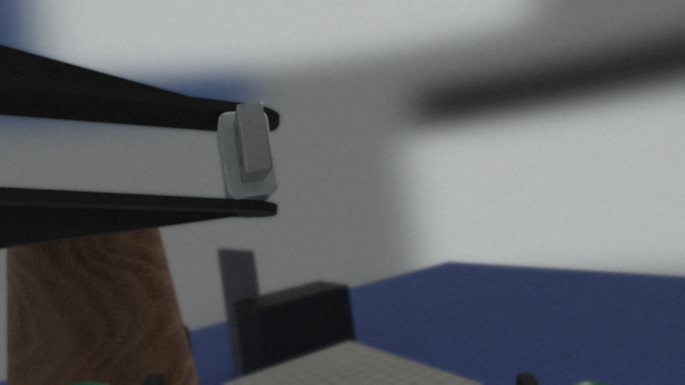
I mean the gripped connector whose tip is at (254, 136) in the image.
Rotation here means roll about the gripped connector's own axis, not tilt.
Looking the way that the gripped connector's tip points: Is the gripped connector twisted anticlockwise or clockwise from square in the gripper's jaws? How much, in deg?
clockwise, 10°

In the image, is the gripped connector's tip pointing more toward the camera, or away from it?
toward

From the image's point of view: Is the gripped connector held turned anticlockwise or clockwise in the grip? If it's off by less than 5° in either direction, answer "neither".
anticlockwise

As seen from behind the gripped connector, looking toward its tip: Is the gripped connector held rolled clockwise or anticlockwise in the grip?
clockwise
